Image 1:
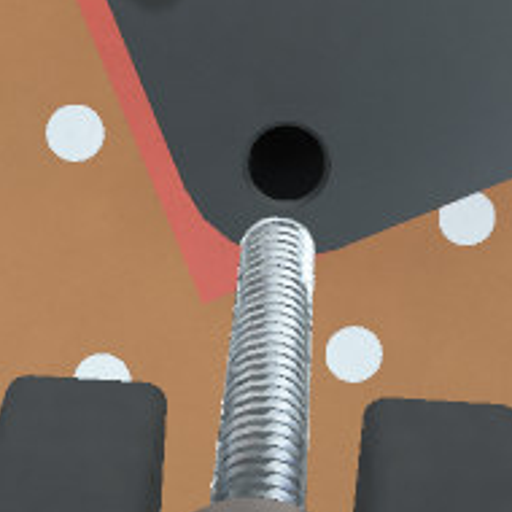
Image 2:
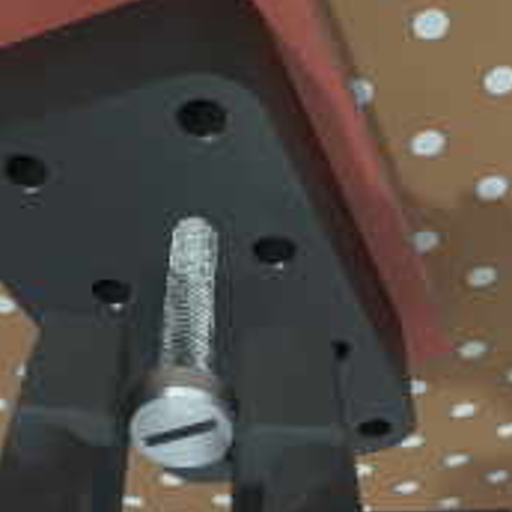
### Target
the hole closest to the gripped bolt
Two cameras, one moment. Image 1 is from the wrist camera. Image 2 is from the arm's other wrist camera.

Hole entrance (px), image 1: (286, 165)
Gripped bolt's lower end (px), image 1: (278, 246)
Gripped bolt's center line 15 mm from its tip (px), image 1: (268, 365)
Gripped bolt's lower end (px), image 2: (194, 235)
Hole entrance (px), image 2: (201, 120)
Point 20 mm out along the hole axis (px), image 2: (196, 209)
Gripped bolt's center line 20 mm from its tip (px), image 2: (188, 324)
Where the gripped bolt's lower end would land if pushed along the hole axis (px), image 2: (201, 121)
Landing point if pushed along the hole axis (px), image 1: (287, 163)
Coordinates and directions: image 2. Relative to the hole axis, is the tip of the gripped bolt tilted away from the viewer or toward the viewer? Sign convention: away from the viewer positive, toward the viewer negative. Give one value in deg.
14
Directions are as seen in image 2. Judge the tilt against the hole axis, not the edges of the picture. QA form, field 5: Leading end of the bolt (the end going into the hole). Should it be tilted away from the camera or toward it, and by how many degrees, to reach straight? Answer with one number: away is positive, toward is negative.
-14°
